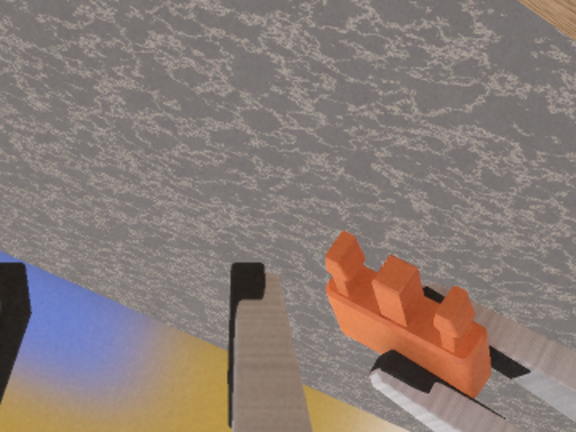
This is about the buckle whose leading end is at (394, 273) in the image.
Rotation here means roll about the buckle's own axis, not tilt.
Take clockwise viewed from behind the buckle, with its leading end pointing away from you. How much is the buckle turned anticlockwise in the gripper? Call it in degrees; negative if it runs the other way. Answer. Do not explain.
5
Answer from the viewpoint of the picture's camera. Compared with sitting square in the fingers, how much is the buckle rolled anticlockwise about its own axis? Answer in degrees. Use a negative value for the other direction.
-5
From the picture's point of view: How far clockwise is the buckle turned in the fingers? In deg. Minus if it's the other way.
5
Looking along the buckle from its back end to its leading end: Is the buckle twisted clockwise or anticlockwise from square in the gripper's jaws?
anticlockwise
